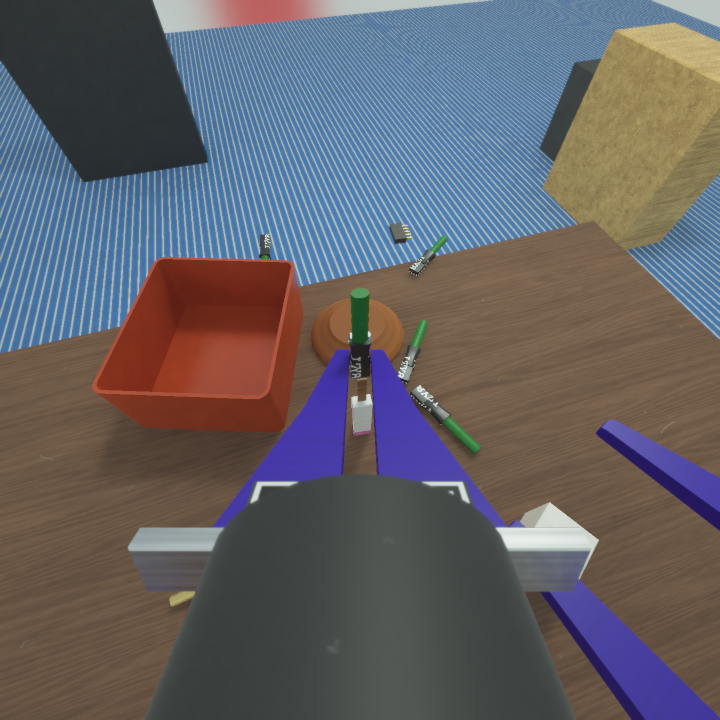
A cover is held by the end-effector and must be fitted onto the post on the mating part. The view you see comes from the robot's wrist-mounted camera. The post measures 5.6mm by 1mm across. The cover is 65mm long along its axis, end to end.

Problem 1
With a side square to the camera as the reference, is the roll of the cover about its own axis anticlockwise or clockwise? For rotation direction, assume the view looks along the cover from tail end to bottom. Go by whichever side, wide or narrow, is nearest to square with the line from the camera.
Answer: Anticlockwise

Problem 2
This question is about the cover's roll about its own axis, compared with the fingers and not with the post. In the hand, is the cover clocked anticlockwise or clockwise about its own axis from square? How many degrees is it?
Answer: Anticlockwise, 10°

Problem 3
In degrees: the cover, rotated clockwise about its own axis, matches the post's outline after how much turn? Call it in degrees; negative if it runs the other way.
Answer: -1
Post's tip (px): (362, 379)
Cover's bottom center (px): (360, 373)
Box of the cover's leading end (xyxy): [350, 367, 370, 379]
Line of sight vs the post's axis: 29°
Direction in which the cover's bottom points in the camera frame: [0.00, 0.54, 0.84]
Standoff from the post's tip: 6.2 mm
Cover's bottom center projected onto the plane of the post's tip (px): (360, 378)
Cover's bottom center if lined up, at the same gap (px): (362, 373)
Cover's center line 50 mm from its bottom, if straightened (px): (360, 316)
